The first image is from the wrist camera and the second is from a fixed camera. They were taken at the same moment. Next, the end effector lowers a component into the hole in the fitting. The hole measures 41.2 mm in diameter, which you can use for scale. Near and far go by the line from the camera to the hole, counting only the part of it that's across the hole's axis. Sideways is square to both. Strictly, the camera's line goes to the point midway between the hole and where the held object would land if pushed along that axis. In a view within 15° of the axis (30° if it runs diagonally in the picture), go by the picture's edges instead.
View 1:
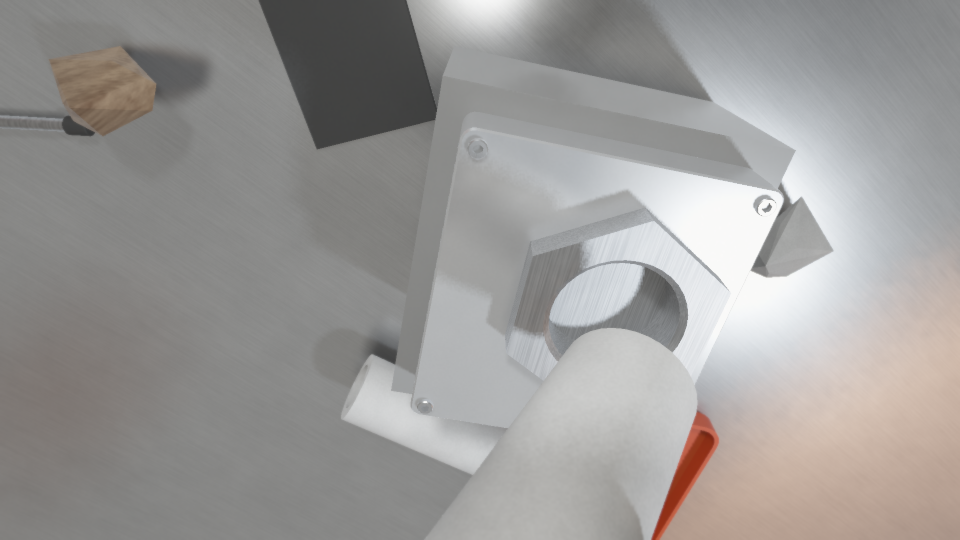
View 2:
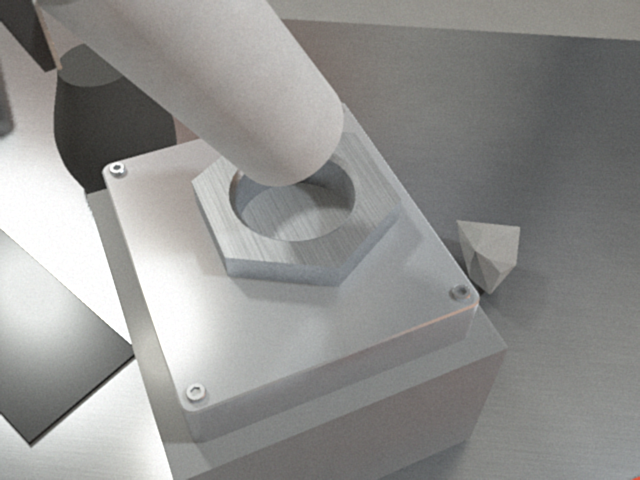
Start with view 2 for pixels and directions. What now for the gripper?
Swing the component's back end 25 degrees right and 17 degrees away from the camera, pivoting on its tip. Move the component 1.9 mm right and 2.6 mm away from the camera. Then push it straight in.
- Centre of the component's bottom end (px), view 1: [625, 388]
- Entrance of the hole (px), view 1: [615, 324]
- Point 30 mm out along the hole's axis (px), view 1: [637, 386]
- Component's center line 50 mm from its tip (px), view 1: [549, 528]
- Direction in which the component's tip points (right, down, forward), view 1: [0.51, -0.41, 0.76]
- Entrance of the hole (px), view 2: [295, 190]
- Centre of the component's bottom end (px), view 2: [287, 130]
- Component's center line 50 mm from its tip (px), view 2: [196, 35]
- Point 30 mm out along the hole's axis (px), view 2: [293, 122]
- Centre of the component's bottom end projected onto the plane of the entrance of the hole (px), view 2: [290, 196]
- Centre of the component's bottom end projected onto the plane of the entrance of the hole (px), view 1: [605, 327]

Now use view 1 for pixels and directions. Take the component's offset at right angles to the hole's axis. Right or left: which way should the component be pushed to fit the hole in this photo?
It should be pushed to the right.

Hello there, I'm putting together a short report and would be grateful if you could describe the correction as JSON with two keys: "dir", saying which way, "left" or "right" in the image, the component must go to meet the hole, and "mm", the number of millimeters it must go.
{"dir": "right", "mm": 3.2}
